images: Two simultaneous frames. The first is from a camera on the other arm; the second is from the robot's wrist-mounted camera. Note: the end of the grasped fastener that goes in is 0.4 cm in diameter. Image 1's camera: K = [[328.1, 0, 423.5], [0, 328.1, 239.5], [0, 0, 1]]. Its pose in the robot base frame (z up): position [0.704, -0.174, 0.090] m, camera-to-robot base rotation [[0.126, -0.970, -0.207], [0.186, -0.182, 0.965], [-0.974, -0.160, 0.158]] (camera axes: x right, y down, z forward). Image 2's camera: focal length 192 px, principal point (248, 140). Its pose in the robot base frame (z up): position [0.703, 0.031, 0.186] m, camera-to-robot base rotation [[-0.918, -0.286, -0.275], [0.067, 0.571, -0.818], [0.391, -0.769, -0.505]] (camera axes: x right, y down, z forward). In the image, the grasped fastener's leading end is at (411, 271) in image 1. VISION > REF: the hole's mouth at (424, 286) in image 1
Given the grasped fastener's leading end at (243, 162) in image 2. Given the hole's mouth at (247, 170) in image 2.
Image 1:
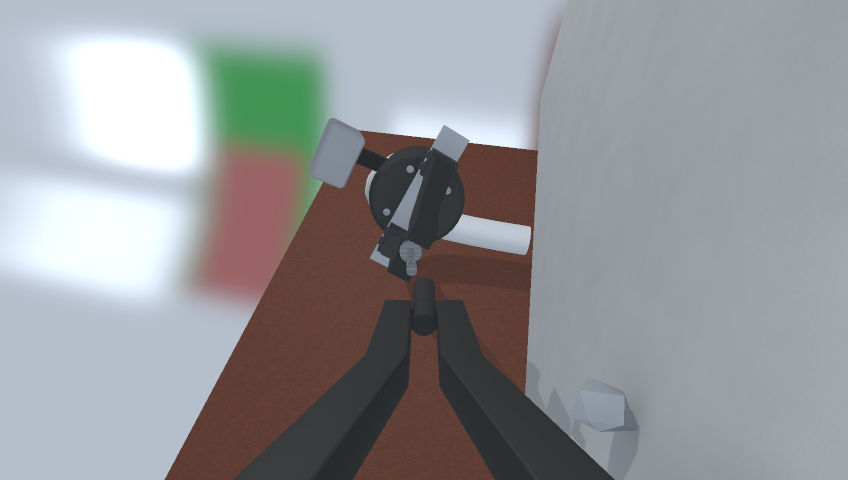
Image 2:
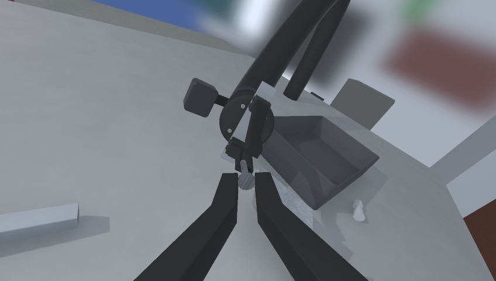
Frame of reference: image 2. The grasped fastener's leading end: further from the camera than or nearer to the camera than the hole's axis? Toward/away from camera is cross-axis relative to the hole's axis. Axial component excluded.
nearer
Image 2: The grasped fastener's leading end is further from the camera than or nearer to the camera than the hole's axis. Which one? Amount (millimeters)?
nearer, 6.6 mm
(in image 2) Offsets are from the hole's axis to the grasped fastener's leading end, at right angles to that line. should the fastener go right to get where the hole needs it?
yes
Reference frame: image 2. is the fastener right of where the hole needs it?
no
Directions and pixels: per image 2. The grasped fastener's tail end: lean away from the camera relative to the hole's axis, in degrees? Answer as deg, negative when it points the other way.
-1
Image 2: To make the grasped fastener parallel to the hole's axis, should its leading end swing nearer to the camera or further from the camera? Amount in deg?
nearer, 1 degree
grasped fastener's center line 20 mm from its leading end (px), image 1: (410, 253)
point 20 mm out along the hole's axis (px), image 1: (424, 263)
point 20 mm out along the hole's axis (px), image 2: (248, 188)
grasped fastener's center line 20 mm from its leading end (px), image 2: (245, 178)
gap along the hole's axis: 0.8 mm
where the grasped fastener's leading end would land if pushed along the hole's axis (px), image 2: (243, 161)
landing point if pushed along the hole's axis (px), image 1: (411, 272)
